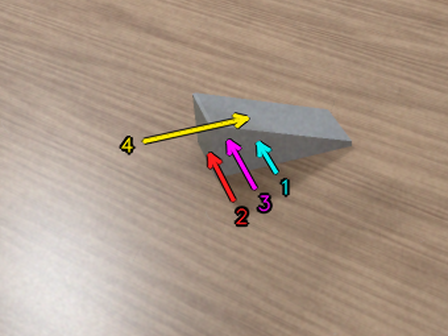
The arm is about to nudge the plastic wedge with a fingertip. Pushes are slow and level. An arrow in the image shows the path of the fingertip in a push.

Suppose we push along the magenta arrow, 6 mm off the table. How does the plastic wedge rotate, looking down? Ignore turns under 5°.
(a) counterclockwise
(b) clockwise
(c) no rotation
b
